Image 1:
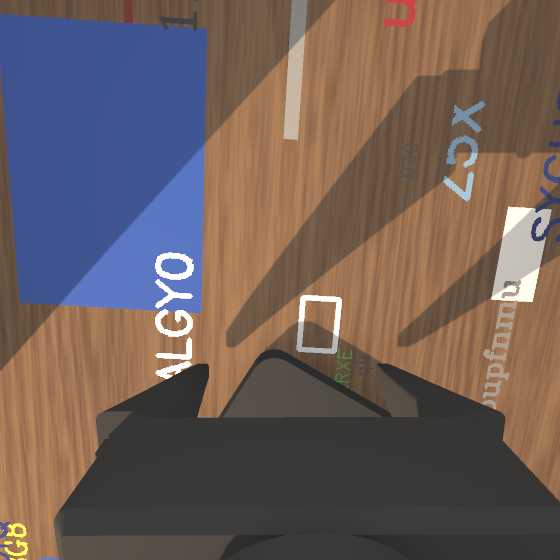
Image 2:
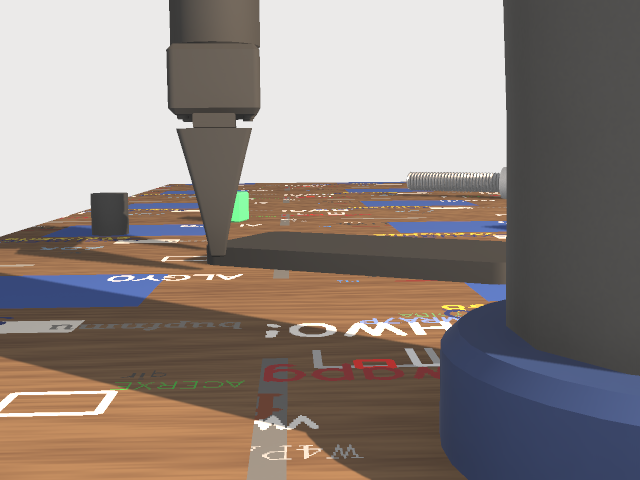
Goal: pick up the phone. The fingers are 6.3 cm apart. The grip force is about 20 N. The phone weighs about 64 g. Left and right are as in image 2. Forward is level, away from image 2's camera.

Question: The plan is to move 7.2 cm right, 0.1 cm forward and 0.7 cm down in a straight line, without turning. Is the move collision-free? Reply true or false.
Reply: false
